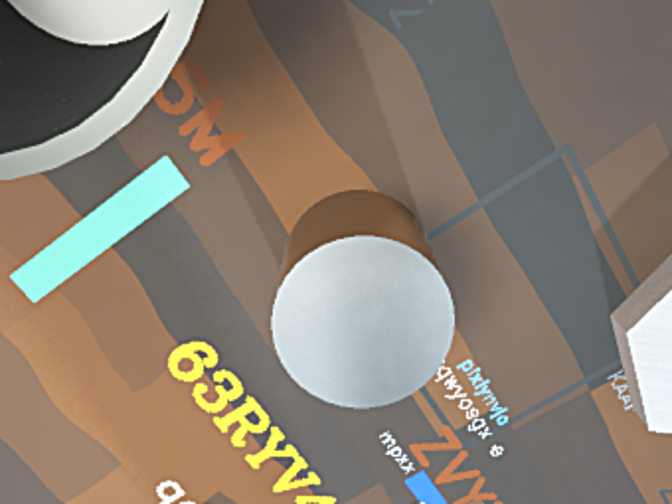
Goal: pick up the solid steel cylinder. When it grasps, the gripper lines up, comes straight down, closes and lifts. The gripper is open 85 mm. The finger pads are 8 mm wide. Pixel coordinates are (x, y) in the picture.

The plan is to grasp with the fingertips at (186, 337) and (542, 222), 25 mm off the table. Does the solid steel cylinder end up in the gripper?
Yes.
